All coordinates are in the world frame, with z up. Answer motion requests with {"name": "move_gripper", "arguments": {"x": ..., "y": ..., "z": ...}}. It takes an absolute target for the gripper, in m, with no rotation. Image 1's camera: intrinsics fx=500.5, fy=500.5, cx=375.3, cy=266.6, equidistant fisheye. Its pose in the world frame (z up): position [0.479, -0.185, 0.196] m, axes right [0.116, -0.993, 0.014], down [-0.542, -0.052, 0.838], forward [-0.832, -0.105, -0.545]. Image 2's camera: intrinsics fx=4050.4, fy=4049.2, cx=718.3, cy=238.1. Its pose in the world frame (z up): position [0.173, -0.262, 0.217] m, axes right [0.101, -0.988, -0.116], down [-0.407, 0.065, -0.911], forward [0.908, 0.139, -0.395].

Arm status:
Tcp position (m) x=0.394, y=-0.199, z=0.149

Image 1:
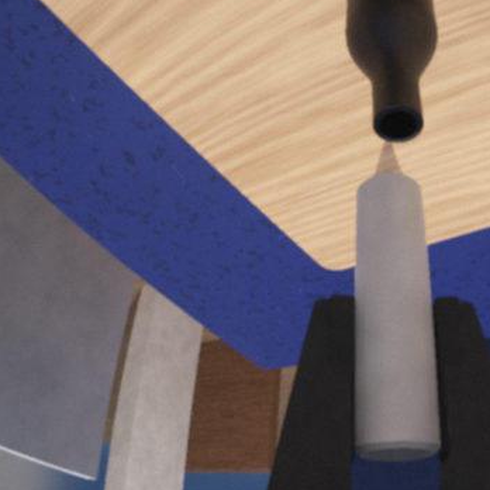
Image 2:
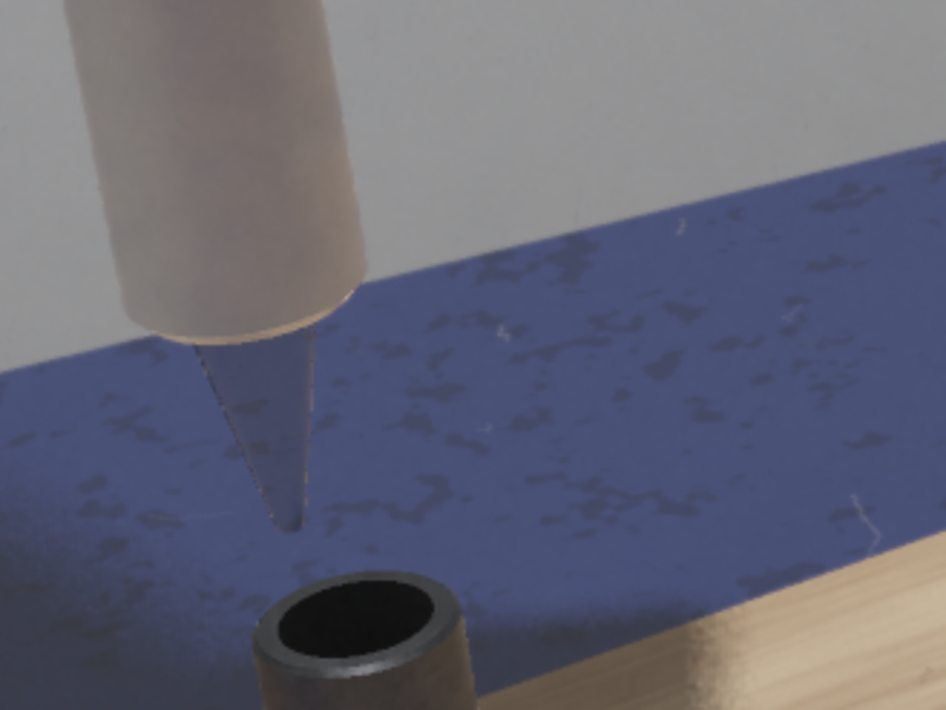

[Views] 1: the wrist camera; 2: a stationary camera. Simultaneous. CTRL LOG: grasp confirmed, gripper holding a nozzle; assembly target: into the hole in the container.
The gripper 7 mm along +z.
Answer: {"name": "move_gripper", "arguments": {"x": 0.394, "y": -0.199, "z": 0.156}}
